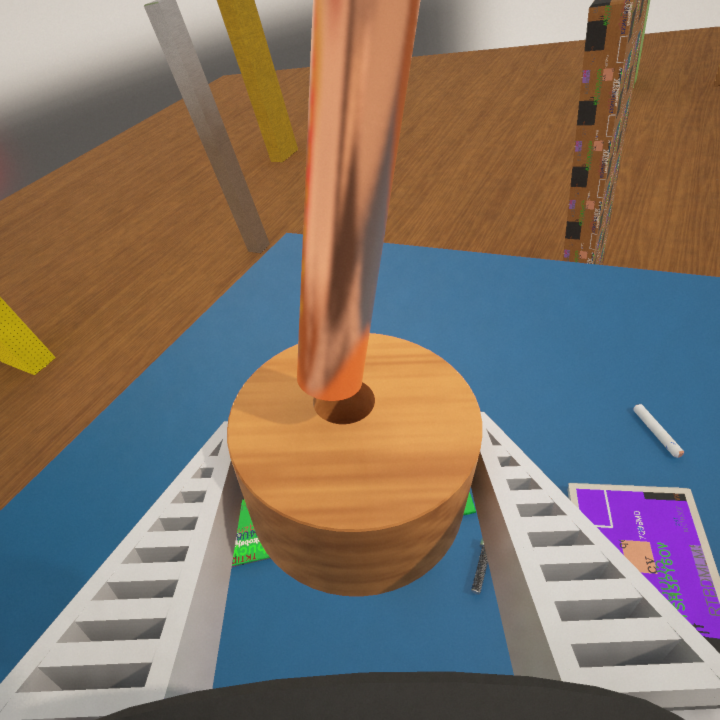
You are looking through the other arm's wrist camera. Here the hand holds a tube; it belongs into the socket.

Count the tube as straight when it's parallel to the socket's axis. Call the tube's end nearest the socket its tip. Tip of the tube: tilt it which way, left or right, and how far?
8° to the right

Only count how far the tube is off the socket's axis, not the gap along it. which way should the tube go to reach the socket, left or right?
right

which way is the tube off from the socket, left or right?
left

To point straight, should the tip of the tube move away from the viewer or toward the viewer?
away

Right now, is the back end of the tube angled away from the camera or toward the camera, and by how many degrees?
Away from the camera, 5 degrees

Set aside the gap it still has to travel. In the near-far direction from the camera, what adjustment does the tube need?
Move it farther from the camera.

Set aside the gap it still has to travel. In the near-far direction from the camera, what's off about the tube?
It's too near the camera.

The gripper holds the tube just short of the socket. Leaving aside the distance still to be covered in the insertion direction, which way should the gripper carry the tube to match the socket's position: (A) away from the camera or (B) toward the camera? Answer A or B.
A
